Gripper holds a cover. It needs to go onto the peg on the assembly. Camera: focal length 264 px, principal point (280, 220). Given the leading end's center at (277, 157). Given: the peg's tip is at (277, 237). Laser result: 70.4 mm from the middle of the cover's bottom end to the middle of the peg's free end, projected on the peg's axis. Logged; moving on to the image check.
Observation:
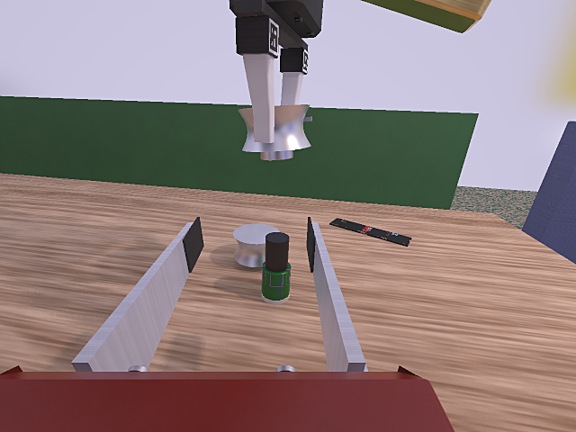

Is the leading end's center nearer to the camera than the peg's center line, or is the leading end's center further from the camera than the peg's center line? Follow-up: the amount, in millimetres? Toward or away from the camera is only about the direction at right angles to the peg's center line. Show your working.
Leading end at (277, 157), peg at (277, 237)
Gap along the axis ≈ 70.4 mm
Pushed straight on, it lands at (274, 235)
Its miss has a component of 1.1 px further from the camera
Scale that way ≈ 0.49 px/mm
Offset = 1.1 / 0.49 = 2.2 mm
Answer: 2.2 mm further
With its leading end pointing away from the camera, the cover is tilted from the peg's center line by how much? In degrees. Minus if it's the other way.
-2
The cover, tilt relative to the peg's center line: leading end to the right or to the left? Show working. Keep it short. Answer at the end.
Leading end at (277, 157)
20 mm back along its center line: (275, 131)
If it were straight, that would be at (277, 131)
The difference has a component of 2.5 px to the left
At about 1.28 px/mm, that's 2.5 / 1.28 = 2.0 mm
Its back end leans asin(2.0 / 20) = 6° that way, so its leading end points to the right
Answer: right
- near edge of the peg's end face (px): (277, 242)
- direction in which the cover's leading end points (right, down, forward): [0.06, 0.93, 0.36]
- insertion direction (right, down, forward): [-0.03, 0.92, 0.39]
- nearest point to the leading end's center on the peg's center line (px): (279, 158)
